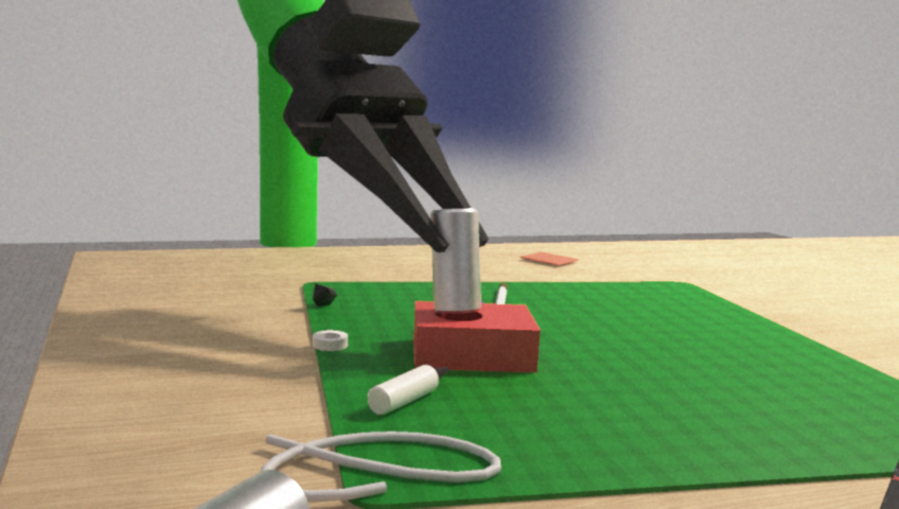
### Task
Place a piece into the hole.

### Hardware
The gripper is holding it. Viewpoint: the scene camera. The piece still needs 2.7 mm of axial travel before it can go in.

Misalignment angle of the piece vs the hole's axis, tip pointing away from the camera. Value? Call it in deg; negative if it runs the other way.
-9
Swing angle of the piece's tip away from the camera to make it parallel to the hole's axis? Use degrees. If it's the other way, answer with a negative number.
+9
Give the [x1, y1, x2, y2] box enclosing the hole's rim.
[435, 308, 483, 321]
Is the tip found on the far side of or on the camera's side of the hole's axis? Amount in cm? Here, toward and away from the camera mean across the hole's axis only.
Hard to tell from this view: probably between 0.30 cm to the camera's side and 0.80 cm to the far side. I'd look again from closer, or from another side.
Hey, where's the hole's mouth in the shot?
[459, 314]
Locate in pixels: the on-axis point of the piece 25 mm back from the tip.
[456, 273]
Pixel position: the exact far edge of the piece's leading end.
[458, 308]
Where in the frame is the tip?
[457, 311]
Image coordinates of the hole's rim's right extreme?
[483, 316]
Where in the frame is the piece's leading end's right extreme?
[478, 310]
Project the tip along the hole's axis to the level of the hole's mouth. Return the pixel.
[457, 314]
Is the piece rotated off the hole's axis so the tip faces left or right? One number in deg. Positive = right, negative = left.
+5
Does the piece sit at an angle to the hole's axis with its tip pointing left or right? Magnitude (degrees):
5° right
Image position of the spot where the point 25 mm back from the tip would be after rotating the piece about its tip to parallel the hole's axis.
[459, 274]
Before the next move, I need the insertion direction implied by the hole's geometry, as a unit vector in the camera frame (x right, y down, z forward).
[-0.05, 0.98, 0.20]
